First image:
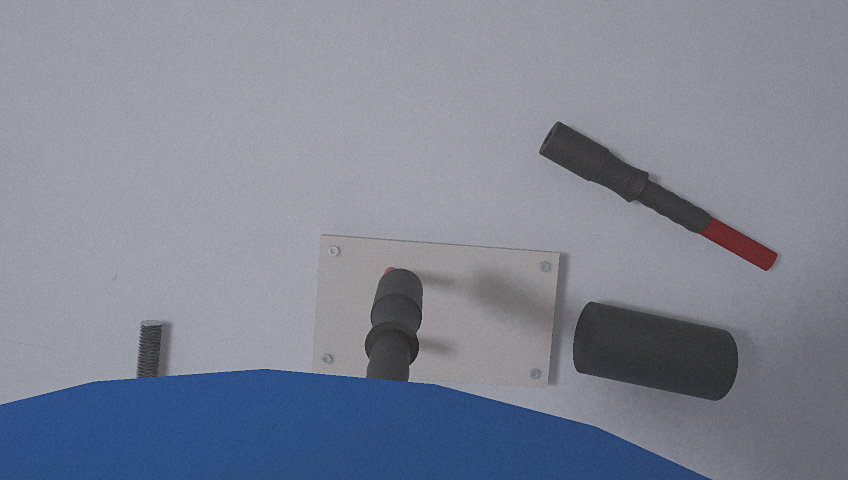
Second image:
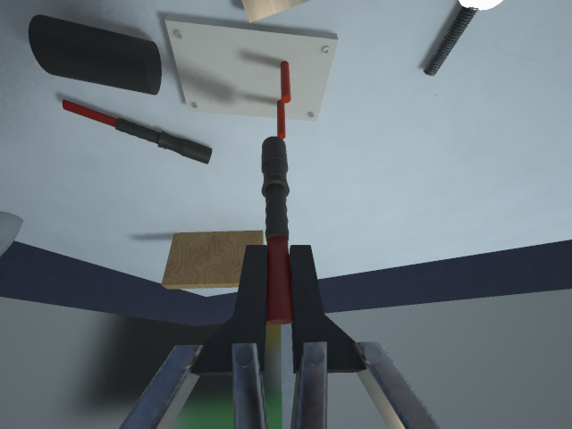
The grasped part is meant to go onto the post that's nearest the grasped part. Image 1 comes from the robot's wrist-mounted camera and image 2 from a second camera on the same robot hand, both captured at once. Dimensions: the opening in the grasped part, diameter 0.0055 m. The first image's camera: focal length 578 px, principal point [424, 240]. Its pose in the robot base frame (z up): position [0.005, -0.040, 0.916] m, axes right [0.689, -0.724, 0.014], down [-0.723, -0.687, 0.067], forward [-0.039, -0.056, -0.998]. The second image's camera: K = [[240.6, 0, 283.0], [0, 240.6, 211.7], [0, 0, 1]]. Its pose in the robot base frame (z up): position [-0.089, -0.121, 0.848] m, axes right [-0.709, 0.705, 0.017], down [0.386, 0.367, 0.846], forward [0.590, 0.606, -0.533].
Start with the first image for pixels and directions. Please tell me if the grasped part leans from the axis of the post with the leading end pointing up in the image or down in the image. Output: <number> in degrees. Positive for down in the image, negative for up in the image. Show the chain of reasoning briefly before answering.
Leading end at [400, 289]
50 mm back along its center line: [388, 369]
If it were straight, that would be at [393, 325]
The difference has a component of 45.6 px down in the image
At about 4.5 px/mm, that's 45.6 / 4.5 = 10.1 mm
Its back end leans asin(10.1 / 50) = 12° that way, so its leading end points up in the image
Answer: -12
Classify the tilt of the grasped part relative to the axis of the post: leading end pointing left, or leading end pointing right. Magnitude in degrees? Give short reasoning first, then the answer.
Leading end at [400, 289]
50 mm back along its center line: [388, 369]
If it were straight, that would be at [393, 325]
The difference has a component of 5.7 px left
At about 4.57 px/mm, that's 5.7 / 4.57 = 1.2 mm
Its back end leans asin(1.2 / 50) = 1° that way, so its leading end points right
Answer: 1 deg right
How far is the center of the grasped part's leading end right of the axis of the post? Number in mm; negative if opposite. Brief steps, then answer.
Leading end at [400, 289], post at [386, 286]
Gap along the axis ≈ 8.4 mm
Pushed straight on, it lands at [400, 285]
Its miss has a component of 14.1 px right
Scale that way ≈ 3.14 px/mm
Offset = 14.1 / 3.14 = 4.5 mm
Answer: 4.5
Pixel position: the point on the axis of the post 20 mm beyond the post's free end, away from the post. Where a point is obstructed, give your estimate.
[383, 296]
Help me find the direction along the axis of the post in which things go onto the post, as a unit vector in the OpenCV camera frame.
[-0.01, -0.07, 1.00]
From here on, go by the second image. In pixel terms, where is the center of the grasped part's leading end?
[273, 146]
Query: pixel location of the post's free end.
[281, 136]
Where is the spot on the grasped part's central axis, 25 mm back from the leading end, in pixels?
[274, 173]
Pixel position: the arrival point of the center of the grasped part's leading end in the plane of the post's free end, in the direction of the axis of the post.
[273, 137]
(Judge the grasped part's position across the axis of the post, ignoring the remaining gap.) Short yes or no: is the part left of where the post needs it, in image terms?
Yes
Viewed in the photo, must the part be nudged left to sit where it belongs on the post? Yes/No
No
